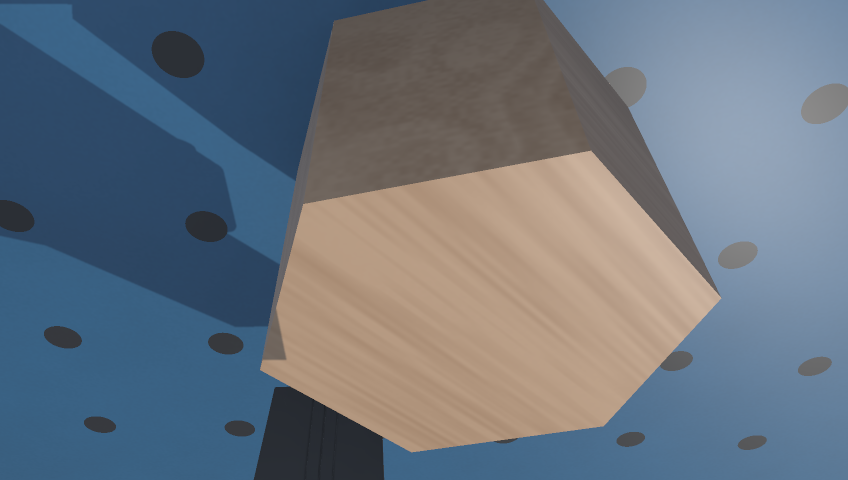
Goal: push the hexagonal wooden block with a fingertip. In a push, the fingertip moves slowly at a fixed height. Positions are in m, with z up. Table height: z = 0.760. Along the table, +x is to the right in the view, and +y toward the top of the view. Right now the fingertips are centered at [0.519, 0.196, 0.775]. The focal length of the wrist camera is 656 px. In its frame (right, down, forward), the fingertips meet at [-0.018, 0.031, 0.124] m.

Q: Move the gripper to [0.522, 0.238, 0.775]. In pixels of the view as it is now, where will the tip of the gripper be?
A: [320, 237]

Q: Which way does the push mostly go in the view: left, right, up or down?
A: up

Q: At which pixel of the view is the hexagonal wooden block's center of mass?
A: [467, 221]

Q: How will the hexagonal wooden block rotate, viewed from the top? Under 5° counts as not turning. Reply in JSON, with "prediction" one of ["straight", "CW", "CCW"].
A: {"prediction": "CW"}
